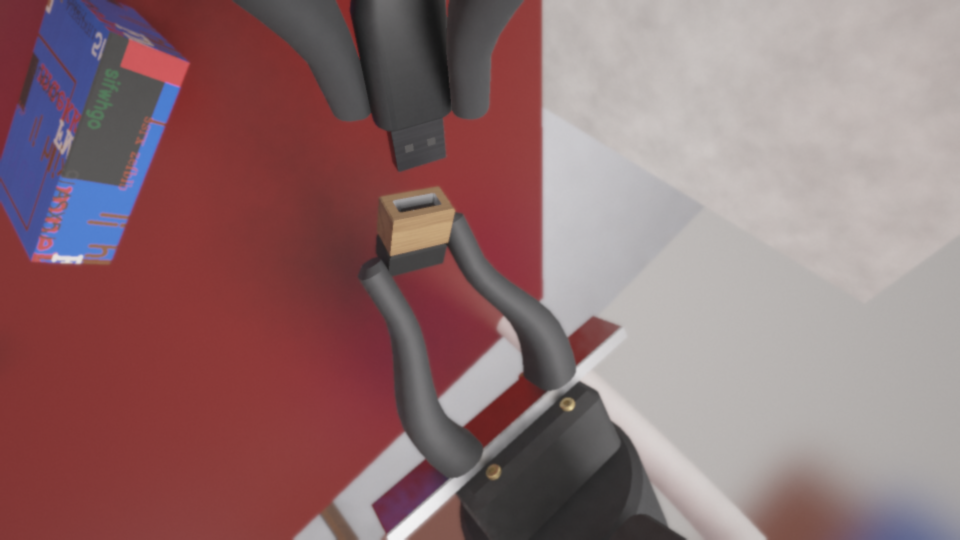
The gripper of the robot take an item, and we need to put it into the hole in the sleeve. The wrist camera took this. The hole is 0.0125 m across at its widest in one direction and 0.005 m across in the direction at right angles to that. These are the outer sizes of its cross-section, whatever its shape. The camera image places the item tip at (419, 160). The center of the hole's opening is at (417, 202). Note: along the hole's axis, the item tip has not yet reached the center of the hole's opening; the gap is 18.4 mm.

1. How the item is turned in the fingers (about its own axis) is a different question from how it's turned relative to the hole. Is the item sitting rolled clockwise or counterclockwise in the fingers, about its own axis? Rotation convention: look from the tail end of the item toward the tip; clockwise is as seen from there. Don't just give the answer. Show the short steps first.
Across its tip, its midline runs from (395, 167) to (443, 152)
Square in the fingers, that would run from (393, 160) to (445, 159)
So it's rolled about 25° counterclockwise
So: Counterclockwise
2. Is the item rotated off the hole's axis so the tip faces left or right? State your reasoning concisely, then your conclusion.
Tip at (419, 160)
30 mm back along its center line: (401, 28)
If it were straight, that would be at (437, 29)
The difference has a component of 35.7 px left
At about 5.46 px/mm, that's 35.7 / 5.46 = 6.5 mm
Its tail end leans asin(6.5 / 30) = 13° that way, so its tip points right
So: Right
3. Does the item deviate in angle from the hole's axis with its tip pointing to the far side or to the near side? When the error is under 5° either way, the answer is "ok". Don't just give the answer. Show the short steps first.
If it were straight, the item would be seen about 54° from end-on
It's seen about 53° from end-on
Its tail end leans 54 - 53 = 1° to the near side, so its tip points to the far side
So: ok
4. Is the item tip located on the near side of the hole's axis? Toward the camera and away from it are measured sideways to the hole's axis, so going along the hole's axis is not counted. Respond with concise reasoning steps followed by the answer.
Tip at (419, 160), hole at (417, 202)
Gap along the axis ≈ 18.4 mm
Pushed straight in, it lands at (411, 217)
Its miss has a component of 15.8 px to the near side
Scale that way ≈ 2.52 px/mm
Offset = 15.8 / 2.52 = 6.3 mm
So: Yes
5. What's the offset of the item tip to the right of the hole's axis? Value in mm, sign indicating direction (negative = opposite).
-1.0
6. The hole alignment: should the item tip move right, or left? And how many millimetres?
Right, 1.0 mm
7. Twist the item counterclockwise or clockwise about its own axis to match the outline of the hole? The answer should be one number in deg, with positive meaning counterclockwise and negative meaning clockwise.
2
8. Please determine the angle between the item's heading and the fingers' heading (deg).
25°
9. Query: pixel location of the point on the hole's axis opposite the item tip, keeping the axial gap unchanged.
(425, 145)
